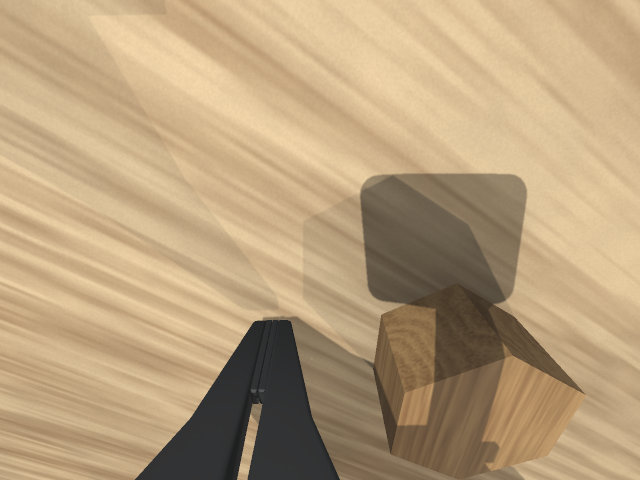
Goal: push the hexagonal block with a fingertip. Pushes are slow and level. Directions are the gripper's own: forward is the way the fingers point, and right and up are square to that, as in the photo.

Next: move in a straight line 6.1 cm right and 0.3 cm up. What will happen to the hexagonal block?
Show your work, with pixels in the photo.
The push goes from (273, 325) to (438, 316).
In the photo, it goes mostly right.
The center of mass is at (457, 379). Projected to the push's height, it's at (444, 353).
The push's line passes above the center of mass.
Pushing right, above the center of mass, turns it clockwise.
Answer: It slides, and turns clockwise by about 35° (seen from above).

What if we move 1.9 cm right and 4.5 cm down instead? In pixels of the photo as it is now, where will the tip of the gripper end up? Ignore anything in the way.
(325, 403)

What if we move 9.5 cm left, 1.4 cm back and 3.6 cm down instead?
(27, 427)

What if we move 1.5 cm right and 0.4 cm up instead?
(313, 316)

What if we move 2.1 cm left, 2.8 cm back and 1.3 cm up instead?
(172, 362)

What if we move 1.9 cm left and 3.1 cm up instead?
(205, 253)
